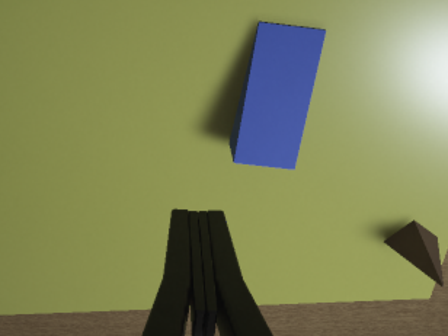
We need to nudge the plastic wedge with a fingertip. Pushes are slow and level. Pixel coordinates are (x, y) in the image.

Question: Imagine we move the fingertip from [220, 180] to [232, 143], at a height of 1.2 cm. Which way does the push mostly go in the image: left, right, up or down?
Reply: up

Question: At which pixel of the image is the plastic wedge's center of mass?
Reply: [271, 112]

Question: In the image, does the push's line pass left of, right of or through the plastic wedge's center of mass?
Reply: Left of it

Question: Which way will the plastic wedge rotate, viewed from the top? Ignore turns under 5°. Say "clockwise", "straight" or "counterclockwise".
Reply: clockwise
